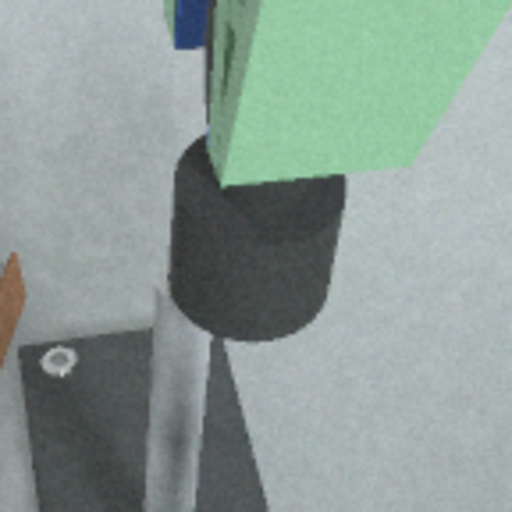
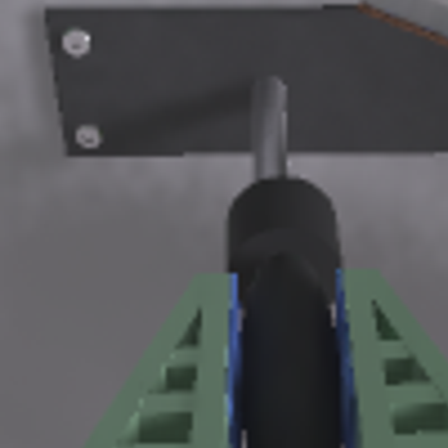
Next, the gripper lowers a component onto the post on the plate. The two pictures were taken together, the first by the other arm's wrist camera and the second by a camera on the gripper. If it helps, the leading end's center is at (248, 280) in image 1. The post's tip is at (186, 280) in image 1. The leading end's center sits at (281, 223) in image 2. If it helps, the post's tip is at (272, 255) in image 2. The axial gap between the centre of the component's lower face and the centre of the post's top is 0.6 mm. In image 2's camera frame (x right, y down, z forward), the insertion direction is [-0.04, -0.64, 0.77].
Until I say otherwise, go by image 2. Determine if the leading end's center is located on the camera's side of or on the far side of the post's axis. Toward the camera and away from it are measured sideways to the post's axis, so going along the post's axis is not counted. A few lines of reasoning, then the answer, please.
Image 2: leading end at (281, 223), post at (272, 255)
Image 1: leading end at (248, 280), post at (186, 280)
Let g be the gap along the axis, d the offset away from image 2's camera, and s the offset to the right in image 2
s ≈ 1.6 mm
In image 2 it looks -4.8 mm out along the axis: 0.56 g + 0.83 d - 0.01 s = -4.8
In image 1 it looks 0.4 mm out along the axis: 0.66 g - 0.19 d - 0.73 s = 0.4
Solving: g = 0.6 mm, d = -6.2 mm
Answer: camera's side
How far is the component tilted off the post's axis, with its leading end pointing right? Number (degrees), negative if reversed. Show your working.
Leading end at (281, 223)
30 mm back along its center line: (288, 349)
If it were straight, that would be at (286, 349)
The difference has a component of 2.7 px right
At about 7.85 px/mm, that's 2.7 / 7.85 = 0.3 mm
Its back end leans asin(0.3 / 30) = 1° that way, so its leading end points left
Answer: -1
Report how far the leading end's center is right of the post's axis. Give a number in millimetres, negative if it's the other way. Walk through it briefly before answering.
Leading end at (281, 223), post at (272, 255)
Gap along the axis ≈ 0.6 mm
Pushed straight on, it lands at (281, 221)
Its miss has a component of 10.5 px right
Scale that way ≈ 6.6 px/mm
Offset = 10.5 / 6.6 = 1.6 mm
Answer: +1.6
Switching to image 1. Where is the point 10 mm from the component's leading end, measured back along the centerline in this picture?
(257, 213)
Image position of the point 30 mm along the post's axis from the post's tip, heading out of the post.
(203, 50)
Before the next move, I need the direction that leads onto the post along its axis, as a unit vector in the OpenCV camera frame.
[-0.15, 0.73, 0.66]
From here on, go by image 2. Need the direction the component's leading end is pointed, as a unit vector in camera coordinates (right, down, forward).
[-0.05, -0.63, 0.77]
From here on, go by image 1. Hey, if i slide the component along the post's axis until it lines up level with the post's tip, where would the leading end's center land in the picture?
(248, 284)
